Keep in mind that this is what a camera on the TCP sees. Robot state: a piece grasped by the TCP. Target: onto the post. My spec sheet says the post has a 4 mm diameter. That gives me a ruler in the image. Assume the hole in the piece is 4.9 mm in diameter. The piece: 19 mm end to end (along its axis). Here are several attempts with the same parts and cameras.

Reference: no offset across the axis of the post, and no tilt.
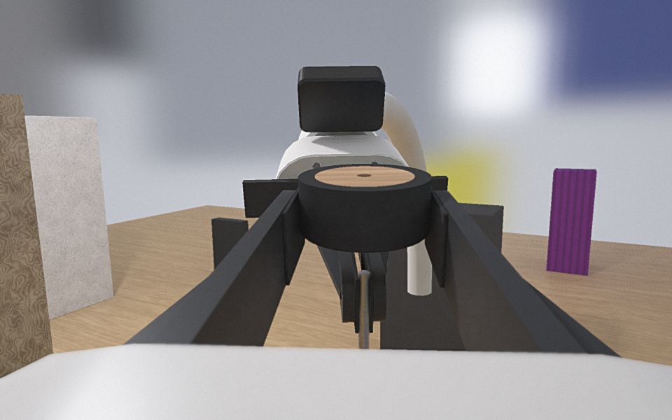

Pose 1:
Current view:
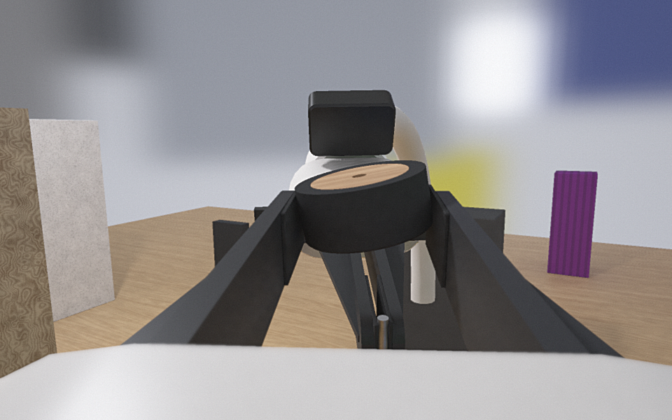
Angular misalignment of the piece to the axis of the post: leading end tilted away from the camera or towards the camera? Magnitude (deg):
0°

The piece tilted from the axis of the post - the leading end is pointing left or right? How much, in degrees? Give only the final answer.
right, 10°

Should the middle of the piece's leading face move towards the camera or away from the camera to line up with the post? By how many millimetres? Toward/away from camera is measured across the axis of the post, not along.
towards, 3.6 mm
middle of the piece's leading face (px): (368, 229)
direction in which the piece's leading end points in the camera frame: [0.18, 0.95, 0.25]
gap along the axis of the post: 31.2 mm

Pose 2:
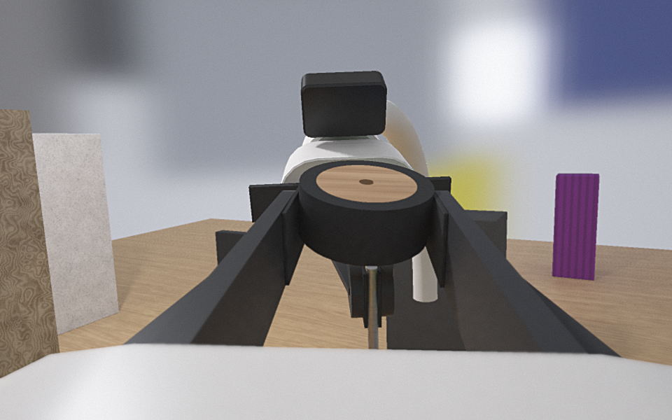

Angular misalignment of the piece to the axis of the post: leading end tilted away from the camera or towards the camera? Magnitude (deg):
away, 10°

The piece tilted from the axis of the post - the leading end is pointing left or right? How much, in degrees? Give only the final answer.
left, 5°

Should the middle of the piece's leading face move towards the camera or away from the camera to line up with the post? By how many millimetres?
away, 3.2 mm
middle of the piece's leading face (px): (362, 233)
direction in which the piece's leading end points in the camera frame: [-0.05, 0.91, 0.42]
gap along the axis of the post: 13.7 mm
